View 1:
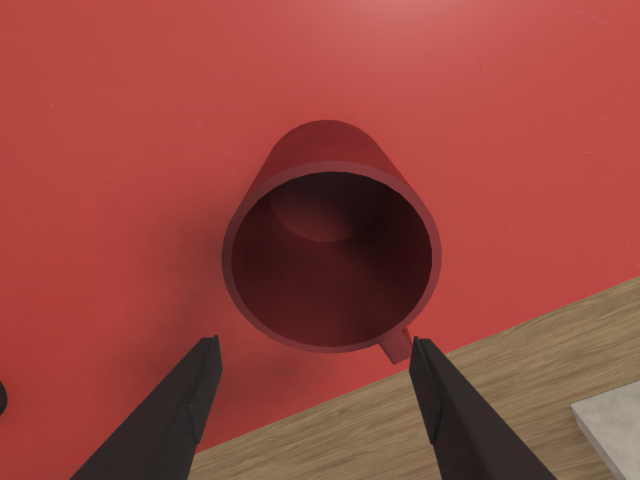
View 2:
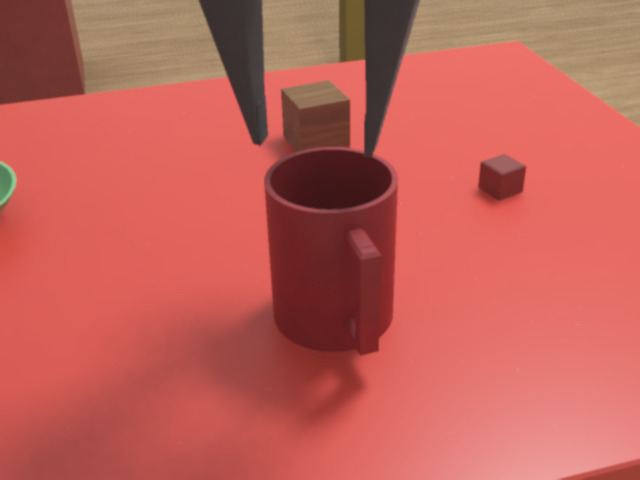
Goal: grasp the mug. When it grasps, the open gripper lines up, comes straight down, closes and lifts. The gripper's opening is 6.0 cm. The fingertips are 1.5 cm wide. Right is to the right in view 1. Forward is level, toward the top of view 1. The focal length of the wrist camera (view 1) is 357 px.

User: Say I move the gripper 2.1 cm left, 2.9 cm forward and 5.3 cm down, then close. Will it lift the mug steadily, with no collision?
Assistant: Yes

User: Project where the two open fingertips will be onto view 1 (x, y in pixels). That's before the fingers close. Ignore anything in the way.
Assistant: [192, 207] and [337, 208]

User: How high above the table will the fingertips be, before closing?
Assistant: 7.8 cm

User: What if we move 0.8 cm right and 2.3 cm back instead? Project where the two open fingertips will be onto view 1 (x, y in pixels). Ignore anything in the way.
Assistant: [252, 404] and [426, 405]

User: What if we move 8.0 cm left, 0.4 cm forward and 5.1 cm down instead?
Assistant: [66, 263] and [203, 264]

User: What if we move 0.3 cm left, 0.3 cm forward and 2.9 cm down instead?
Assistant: [232, 291] and [387, 292]

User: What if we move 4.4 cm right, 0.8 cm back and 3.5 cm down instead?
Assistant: [350, 307] and [495, 308]

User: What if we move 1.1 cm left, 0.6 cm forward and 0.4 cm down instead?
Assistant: [188, 328] and [376, 330]
